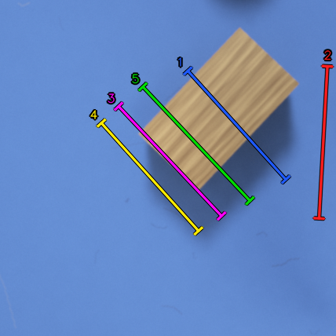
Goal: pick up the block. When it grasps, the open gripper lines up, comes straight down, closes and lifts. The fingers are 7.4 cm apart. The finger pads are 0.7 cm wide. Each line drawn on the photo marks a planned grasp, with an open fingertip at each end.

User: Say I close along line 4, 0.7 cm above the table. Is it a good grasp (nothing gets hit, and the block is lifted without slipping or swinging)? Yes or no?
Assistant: No
